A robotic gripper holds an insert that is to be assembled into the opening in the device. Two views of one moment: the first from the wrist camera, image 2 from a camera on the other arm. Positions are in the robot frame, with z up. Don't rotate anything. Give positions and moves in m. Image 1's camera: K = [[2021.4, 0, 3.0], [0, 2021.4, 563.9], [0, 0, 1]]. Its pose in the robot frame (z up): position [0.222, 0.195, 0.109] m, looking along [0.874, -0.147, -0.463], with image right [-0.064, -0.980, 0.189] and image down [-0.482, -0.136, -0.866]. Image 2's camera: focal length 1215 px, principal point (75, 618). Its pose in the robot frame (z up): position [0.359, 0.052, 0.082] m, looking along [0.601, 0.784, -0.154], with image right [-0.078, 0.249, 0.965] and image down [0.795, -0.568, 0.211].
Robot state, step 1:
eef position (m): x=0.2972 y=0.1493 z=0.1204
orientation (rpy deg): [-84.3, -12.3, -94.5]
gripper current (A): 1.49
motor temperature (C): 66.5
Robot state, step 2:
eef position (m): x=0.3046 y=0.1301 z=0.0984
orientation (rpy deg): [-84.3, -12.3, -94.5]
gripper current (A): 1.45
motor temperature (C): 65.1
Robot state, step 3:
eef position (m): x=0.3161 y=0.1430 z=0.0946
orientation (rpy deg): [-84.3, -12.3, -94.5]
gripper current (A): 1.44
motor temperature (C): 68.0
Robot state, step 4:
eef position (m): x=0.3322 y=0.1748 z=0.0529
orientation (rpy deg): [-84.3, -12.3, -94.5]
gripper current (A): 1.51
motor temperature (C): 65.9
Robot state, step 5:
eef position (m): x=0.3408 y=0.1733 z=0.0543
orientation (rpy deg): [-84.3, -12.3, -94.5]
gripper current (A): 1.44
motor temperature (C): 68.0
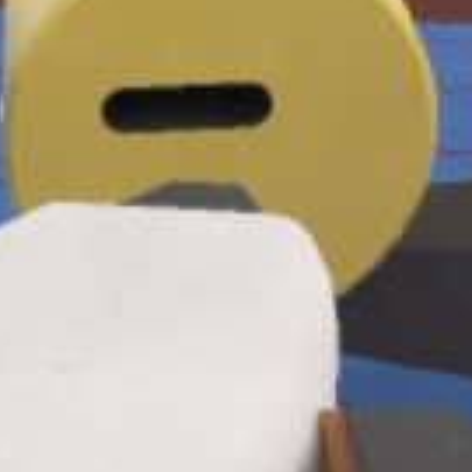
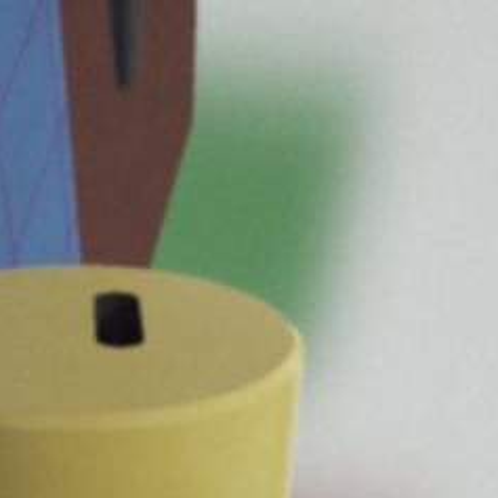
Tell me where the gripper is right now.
x=0.3408 y=0.1733 z=0.0543
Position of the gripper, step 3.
x=0.3161 y=0.1430 z=0.0946
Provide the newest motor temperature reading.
68.0 C
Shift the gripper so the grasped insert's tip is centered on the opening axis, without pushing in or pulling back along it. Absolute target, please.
x=0.3408 y=0.1736 z=0.0540
